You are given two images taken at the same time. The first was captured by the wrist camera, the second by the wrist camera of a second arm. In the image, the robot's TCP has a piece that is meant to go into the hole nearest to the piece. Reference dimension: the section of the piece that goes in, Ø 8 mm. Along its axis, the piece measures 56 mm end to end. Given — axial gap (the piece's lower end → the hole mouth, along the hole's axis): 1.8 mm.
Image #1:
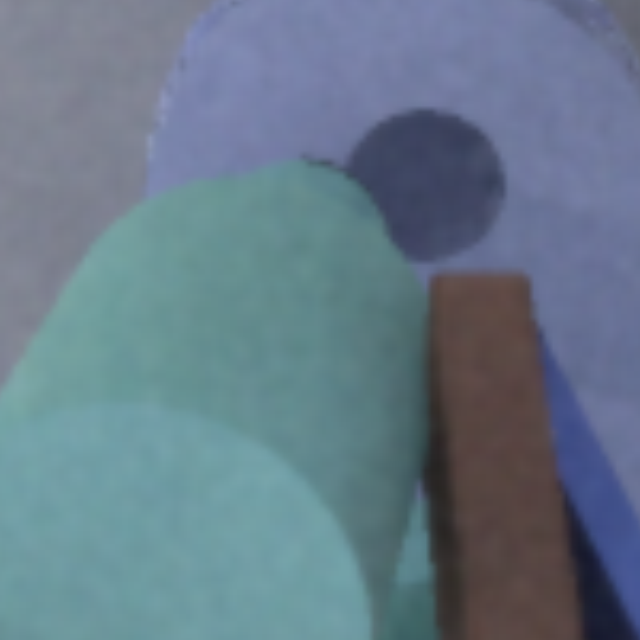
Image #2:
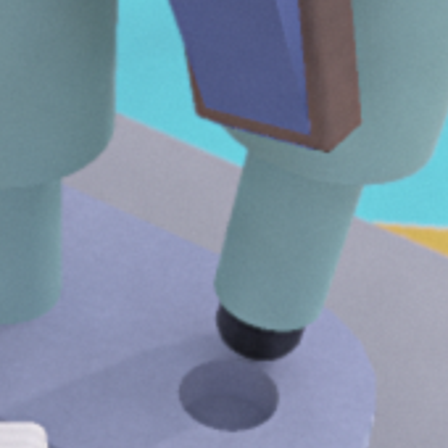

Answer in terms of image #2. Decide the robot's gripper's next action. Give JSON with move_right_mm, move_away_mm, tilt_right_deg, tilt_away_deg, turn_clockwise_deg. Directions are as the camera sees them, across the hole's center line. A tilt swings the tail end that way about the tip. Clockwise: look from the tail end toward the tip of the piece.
{"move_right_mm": -1.8, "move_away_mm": -6.2, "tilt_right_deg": -7, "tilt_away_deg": -3, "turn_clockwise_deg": 0}
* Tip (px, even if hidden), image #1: (310, 223)
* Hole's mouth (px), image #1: (424, 186)
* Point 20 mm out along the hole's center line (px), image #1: (427, 329)
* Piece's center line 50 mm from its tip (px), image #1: (160, 566)
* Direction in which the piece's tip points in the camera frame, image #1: [0.14, -0.36, 0.92]
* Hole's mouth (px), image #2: (229, 394)
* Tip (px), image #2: (256, 335)
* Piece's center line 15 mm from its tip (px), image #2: (295, 203)
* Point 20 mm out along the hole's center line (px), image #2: (248, 218)
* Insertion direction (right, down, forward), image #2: [-0.12, 0.68, 0.72]
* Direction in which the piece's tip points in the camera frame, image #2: [-0.24, 0.70, 0.67]
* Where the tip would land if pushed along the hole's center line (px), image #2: (254, 349)
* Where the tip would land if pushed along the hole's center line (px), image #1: (311, 211)
